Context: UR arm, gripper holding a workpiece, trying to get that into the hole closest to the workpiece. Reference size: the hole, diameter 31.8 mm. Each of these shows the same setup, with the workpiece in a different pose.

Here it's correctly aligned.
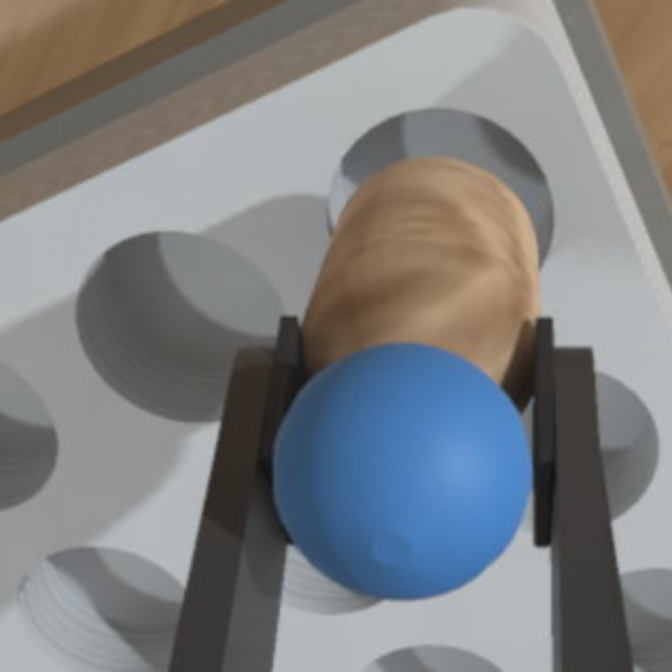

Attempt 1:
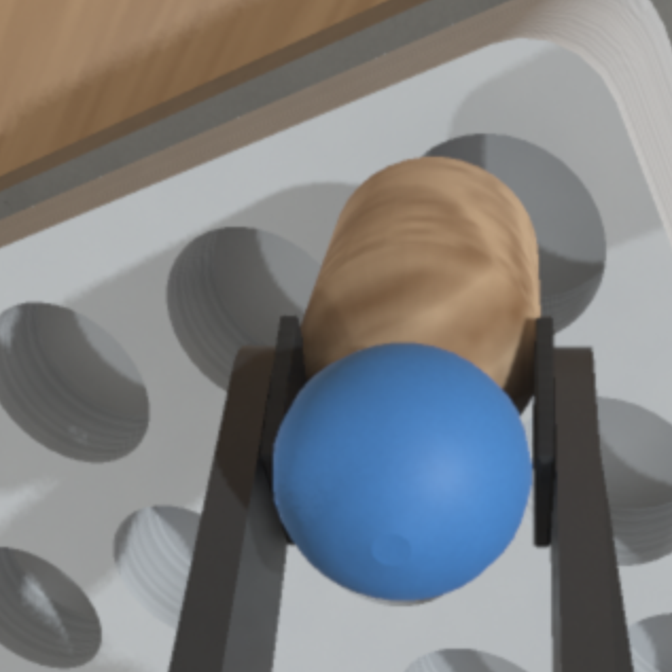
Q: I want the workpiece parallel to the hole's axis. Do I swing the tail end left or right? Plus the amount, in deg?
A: left, 14°
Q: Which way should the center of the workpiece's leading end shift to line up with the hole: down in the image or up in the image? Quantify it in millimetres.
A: down, 3.6 mm
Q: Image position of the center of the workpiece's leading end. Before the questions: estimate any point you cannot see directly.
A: (435, 255)
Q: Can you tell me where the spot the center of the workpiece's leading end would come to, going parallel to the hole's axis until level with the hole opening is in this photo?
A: (464, 217)
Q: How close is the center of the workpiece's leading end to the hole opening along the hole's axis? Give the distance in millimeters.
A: 13.3 mm

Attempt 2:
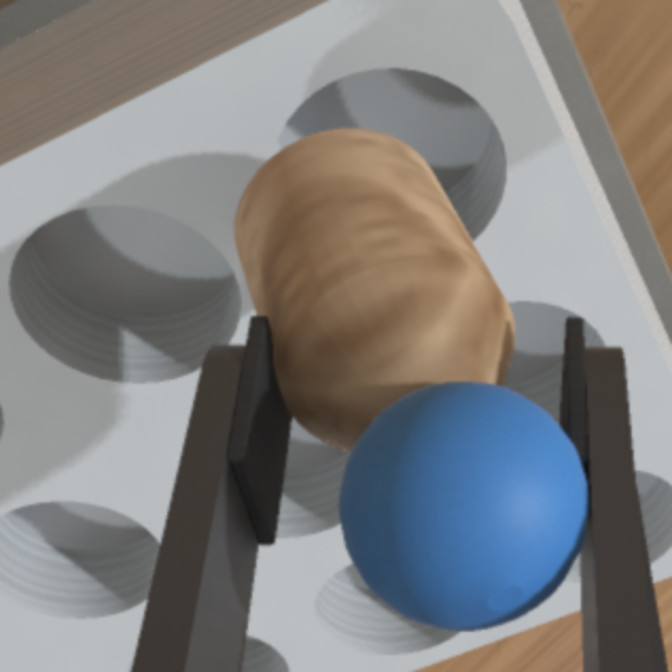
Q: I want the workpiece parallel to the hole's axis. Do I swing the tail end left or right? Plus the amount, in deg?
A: left, 12°
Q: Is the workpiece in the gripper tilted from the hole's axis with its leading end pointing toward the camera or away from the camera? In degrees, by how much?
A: 0°
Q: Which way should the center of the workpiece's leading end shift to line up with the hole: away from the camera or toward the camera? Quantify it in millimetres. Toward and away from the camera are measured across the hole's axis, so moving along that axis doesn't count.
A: away, 1.5 mm
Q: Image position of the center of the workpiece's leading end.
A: (339, 223)
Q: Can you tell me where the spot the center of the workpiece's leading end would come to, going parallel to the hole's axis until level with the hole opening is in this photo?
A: (337, 171)
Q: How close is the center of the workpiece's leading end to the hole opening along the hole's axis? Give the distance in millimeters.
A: 12.2 mm

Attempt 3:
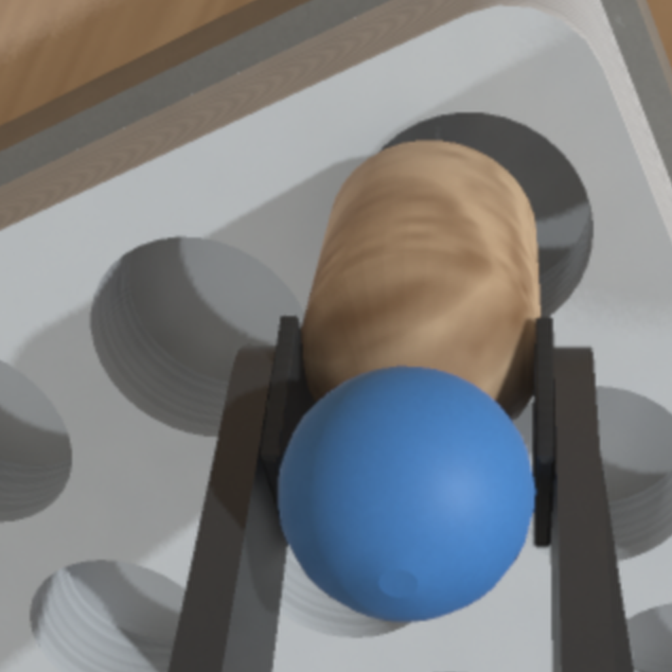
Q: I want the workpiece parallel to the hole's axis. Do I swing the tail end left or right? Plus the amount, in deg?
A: left, 5°
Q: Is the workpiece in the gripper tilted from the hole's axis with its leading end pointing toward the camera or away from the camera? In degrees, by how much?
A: toward, 5°
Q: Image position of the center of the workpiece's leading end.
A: (432, 236)
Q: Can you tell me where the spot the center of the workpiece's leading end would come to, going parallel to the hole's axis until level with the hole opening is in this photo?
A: (435, 228)
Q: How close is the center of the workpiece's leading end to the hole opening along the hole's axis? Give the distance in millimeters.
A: 2.8 mm

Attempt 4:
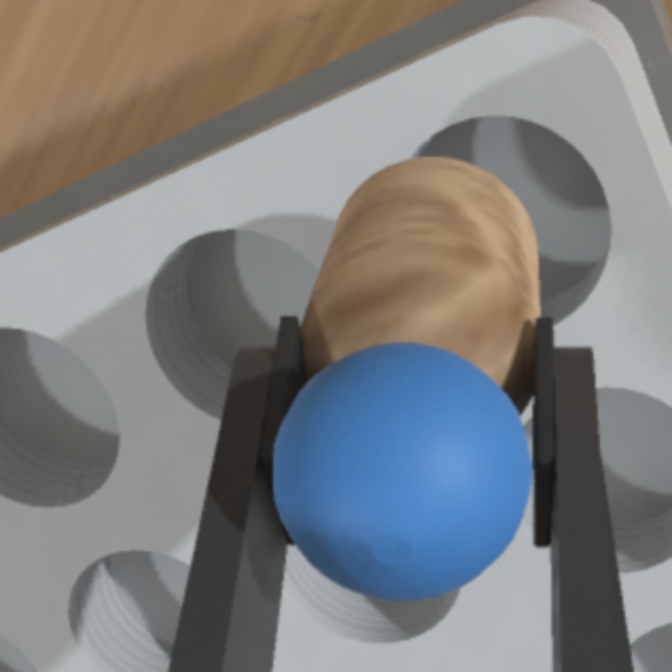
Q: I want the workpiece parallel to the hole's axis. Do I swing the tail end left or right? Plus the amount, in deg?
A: left, 8°
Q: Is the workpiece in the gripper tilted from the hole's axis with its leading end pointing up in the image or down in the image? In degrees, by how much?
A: up, 7°
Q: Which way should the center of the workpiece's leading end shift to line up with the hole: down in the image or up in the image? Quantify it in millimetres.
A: 0.0 mm
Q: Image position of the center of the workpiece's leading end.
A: (435, 255)
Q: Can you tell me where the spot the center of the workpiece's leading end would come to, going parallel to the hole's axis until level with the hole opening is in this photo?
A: (454, 229)
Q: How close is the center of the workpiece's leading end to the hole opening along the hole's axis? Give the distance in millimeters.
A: 13.7 mm

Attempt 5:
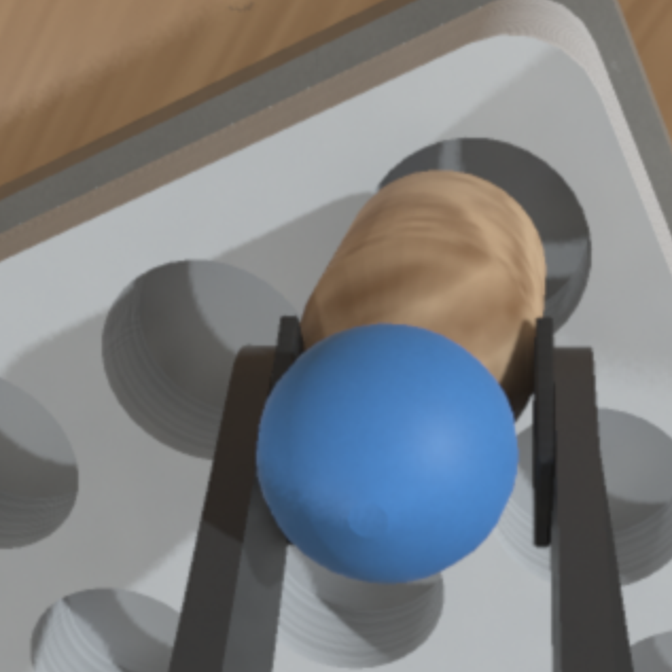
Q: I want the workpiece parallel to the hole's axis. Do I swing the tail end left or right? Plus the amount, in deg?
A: 0°
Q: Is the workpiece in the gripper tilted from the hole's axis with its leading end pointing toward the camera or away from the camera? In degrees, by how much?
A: 0°
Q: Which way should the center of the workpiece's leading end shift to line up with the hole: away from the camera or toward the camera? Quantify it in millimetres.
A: toward, 1.2 mm
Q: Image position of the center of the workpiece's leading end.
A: (444, 269)
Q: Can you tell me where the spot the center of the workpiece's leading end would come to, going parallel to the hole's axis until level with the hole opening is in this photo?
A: (448, 256)
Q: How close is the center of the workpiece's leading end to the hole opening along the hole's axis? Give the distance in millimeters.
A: 5.7 mm

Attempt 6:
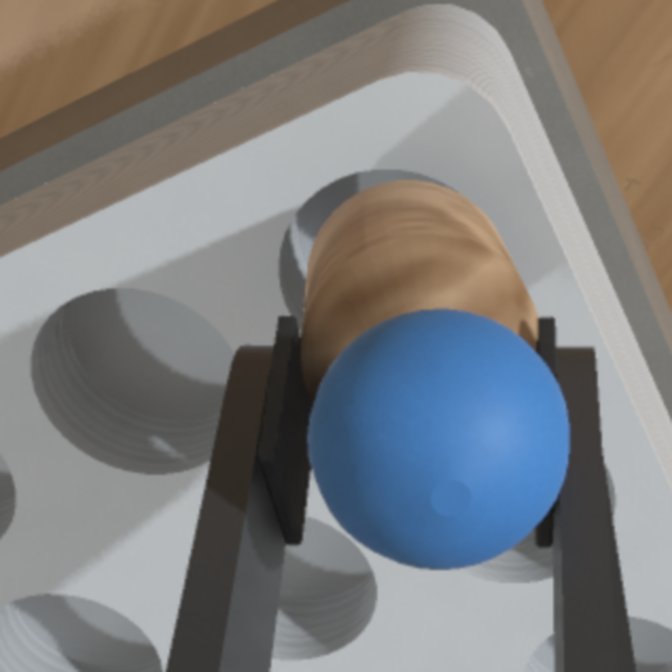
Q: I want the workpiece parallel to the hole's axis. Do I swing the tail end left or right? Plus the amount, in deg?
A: left, 6°
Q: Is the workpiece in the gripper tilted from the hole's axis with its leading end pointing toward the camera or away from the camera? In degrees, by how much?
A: away, 9°
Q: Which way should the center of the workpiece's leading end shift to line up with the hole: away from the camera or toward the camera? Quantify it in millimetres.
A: away, 4.1 mm
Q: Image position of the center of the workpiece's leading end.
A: (408, 280)
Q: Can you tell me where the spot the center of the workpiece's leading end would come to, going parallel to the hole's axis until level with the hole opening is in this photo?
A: (413, 255)
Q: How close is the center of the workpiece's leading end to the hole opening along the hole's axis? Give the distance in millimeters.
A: 8.3 mm

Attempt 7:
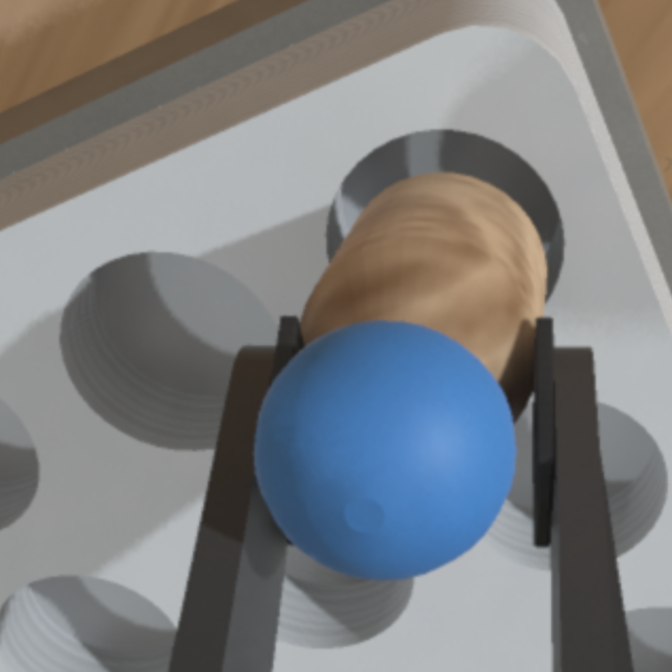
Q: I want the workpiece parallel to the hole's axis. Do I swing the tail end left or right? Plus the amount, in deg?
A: right, 4°
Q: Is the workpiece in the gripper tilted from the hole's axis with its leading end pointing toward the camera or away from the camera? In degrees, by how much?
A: away, 5°
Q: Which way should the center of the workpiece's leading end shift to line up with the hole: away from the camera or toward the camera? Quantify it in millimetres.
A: toward, 2.2 mm
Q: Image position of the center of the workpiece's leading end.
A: (445, 272)
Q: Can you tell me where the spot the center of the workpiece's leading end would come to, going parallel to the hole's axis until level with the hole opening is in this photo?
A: (446, 263)
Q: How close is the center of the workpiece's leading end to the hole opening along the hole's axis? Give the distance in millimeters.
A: 3.0 mm
